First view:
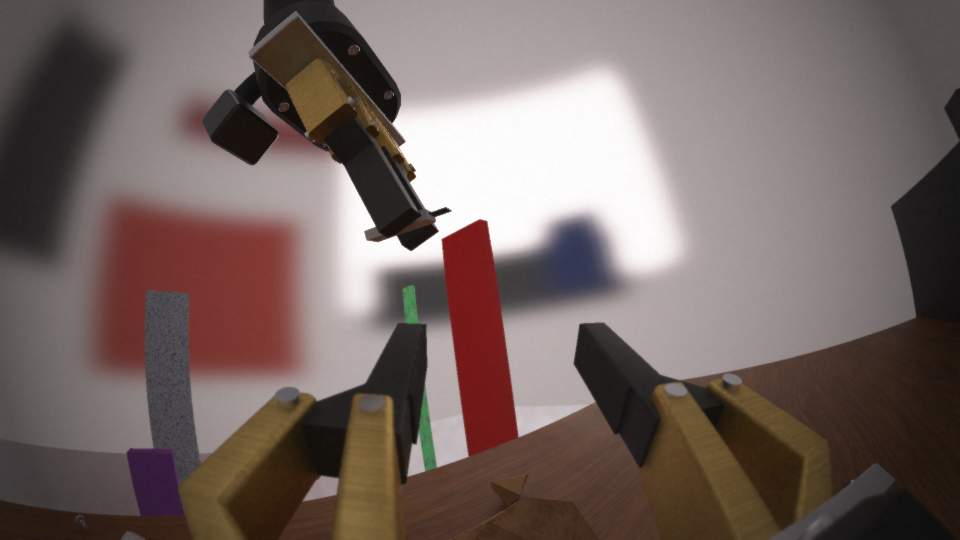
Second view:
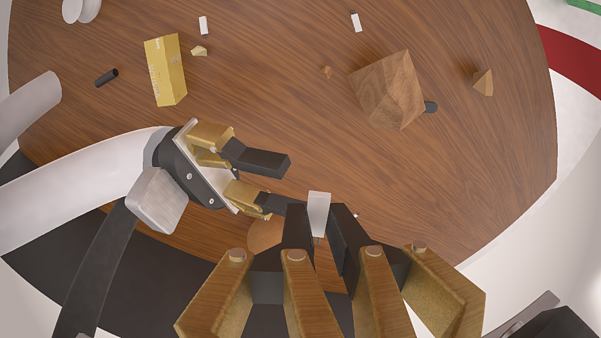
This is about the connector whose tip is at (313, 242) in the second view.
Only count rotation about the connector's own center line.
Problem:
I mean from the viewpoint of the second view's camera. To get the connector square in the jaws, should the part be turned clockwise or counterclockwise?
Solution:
Counterclockwise
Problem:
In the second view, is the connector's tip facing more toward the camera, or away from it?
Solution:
Away
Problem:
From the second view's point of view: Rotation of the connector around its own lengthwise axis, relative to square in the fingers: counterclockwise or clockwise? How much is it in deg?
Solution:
Clockwise, 11°
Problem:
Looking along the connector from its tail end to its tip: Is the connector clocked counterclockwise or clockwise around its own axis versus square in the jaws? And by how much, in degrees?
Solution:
Clockwise, 11°
